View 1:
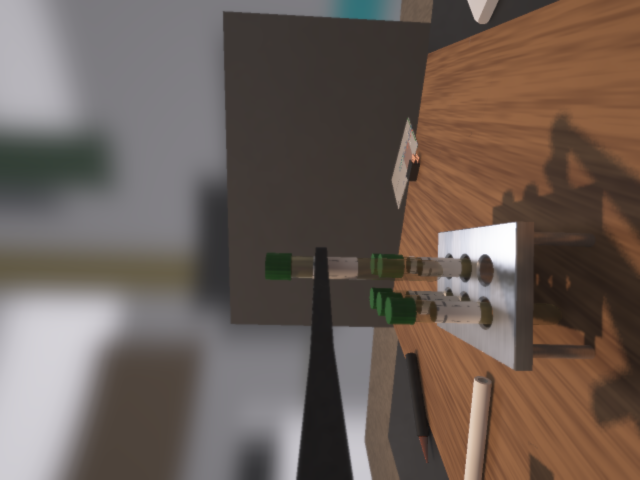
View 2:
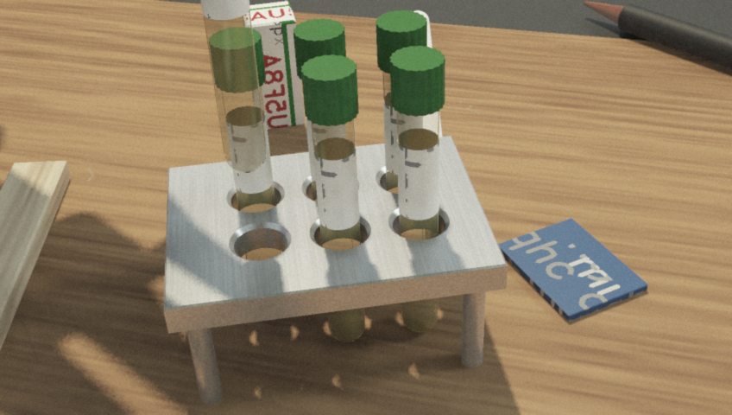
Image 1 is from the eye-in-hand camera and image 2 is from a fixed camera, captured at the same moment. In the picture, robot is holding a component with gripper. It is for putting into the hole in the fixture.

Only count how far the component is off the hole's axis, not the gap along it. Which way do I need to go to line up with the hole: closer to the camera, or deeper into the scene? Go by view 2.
Closer to the camera.
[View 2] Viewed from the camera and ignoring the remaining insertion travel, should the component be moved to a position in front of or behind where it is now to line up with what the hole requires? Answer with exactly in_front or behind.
in_front
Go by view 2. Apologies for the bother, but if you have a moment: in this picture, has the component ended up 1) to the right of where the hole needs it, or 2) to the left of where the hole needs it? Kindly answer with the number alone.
2
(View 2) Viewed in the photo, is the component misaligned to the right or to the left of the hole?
Left
